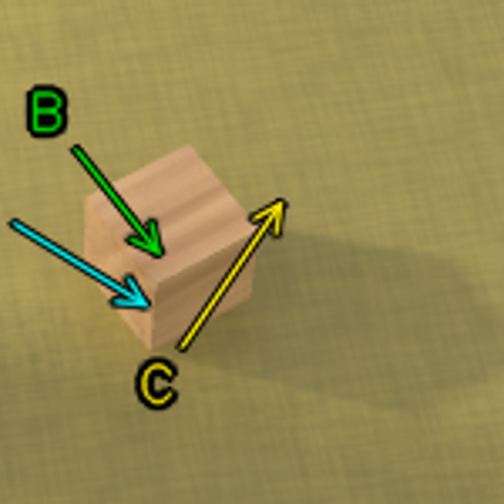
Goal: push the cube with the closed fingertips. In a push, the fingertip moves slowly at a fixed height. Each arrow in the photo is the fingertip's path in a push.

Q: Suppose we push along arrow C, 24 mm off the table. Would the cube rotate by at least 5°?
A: Yes
